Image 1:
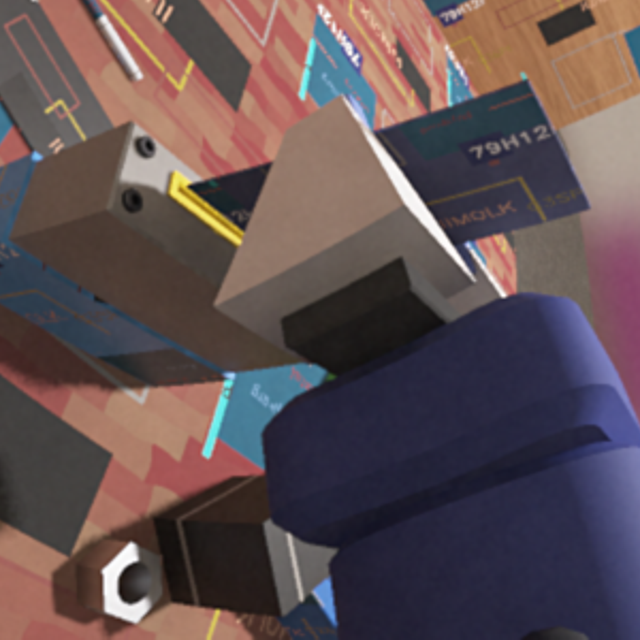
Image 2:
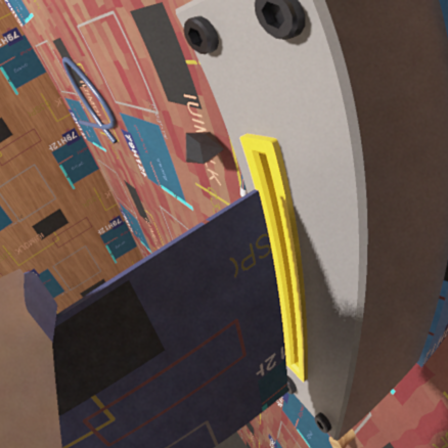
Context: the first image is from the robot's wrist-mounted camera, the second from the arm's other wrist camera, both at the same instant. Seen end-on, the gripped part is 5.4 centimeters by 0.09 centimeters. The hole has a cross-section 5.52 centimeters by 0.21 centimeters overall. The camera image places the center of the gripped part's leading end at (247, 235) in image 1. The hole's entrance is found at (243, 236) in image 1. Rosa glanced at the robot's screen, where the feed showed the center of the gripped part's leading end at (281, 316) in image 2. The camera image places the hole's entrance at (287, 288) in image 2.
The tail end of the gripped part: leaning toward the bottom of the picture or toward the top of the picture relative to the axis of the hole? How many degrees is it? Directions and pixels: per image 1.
4° down

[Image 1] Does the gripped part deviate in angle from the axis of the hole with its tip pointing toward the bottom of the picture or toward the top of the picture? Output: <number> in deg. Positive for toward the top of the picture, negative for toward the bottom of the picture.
+4

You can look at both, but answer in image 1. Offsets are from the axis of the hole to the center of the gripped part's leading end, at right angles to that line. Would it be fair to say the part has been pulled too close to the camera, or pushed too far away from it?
pulled

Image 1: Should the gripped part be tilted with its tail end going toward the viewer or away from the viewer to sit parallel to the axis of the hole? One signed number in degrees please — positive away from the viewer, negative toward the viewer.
+1
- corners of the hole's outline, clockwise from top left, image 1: (181, 184), (296, 274), (295, 280), (179, 191)
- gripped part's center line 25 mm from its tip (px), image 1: (328, 217)
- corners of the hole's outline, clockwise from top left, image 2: (255, 156), (264, 158), (297, 369), (292, 364)
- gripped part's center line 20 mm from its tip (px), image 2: (200, 376)
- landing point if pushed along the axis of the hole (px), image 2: (296, 305)
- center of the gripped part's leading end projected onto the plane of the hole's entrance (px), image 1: (235, 238)
